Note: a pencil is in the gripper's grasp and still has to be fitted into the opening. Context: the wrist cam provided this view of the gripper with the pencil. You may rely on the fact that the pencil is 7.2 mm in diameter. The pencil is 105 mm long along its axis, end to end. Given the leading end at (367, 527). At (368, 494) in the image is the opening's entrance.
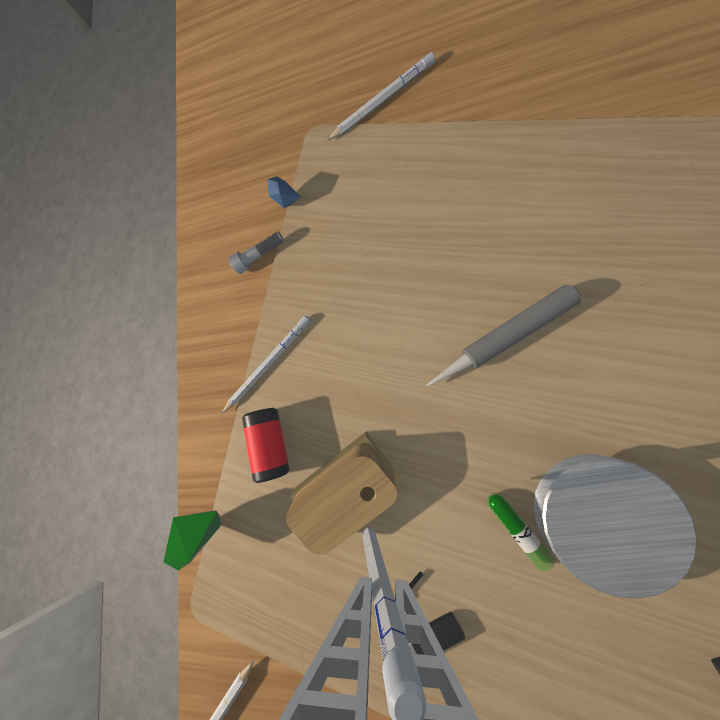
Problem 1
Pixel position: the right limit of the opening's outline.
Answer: (375, 494)
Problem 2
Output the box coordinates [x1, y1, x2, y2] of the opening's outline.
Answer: [360, 487, 375, 501]
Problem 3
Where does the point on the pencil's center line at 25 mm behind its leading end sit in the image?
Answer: (371, 544)
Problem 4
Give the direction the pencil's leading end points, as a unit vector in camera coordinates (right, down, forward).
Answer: [-0.05, 0.24, 0.97]
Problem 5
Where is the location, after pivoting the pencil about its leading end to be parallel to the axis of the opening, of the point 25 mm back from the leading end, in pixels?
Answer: (365, 564)
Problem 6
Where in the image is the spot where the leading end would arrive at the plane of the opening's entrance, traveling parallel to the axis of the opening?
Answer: (368, 501)
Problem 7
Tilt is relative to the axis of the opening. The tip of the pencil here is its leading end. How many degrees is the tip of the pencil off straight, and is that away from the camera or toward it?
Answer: 19°, away from the camera
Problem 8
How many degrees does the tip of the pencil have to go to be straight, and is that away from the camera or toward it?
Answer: 19°, toward the camera
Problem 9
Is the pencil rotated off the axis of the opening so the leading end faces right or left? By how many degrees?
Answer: 5° left
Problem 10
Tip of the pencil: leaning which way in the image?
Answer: Left
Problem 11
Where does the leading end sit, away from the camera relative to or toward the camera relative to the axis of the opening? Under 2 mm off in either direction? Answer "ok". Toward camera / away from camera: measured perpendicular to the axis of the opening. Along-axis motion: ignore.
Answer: away
